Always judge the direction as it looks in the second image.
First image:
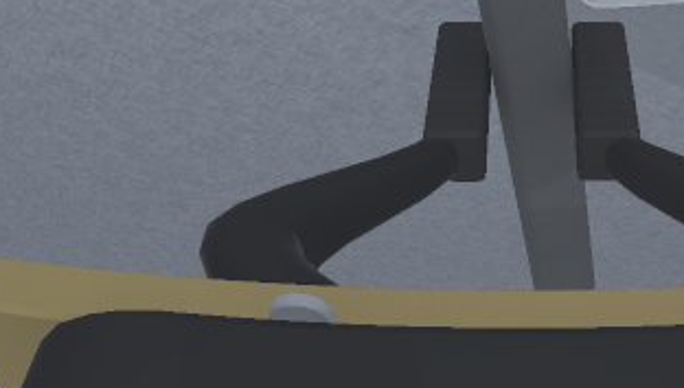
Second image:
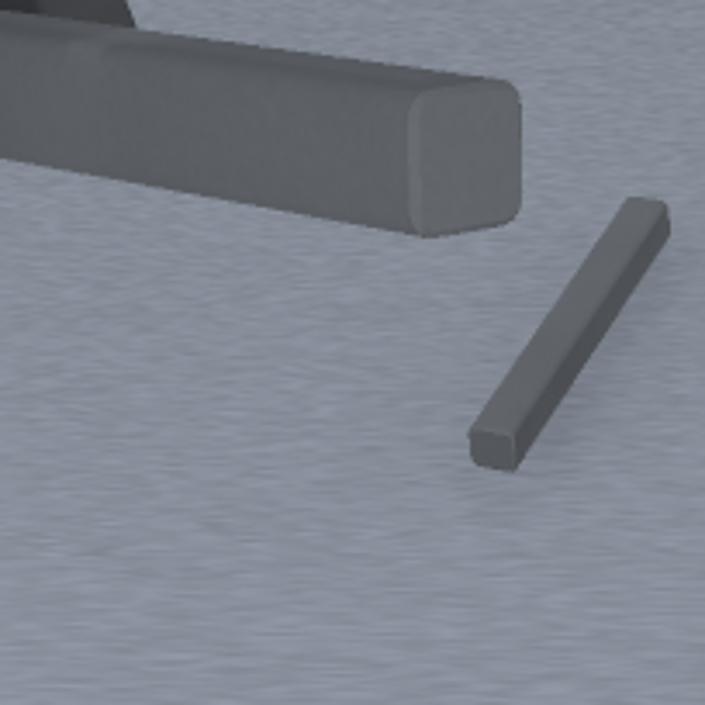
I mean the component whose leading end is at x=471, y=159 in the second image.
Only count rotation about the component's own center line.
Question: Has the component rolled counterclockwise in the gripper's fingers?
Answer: No
